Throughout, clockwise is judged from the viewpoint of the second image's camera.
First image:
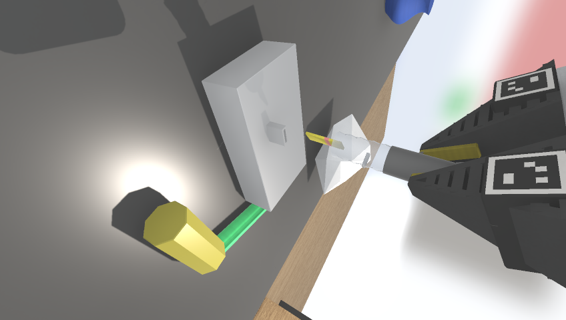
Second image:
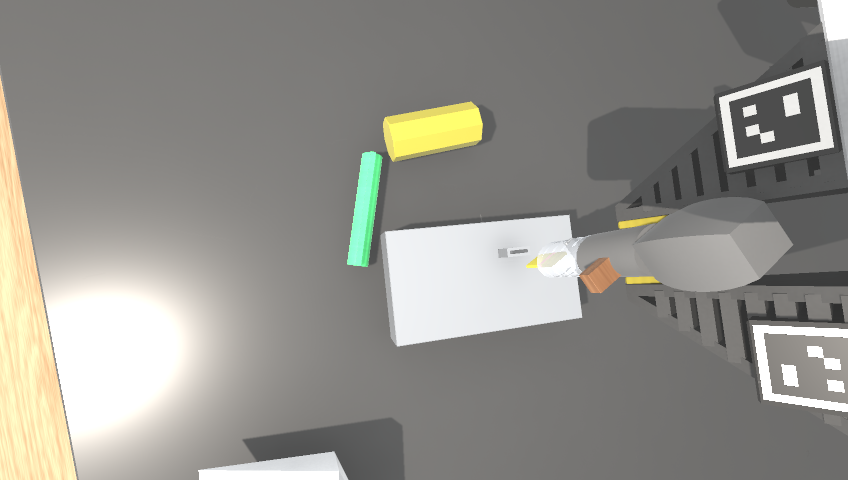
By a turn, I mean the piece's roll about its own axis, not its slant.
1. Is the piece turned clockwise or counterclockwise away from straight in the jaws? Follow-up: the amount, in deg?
30° counterclockwise
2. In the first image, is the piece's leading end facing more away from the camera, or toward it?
Away
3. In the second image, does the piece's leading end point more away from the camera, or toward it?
Away
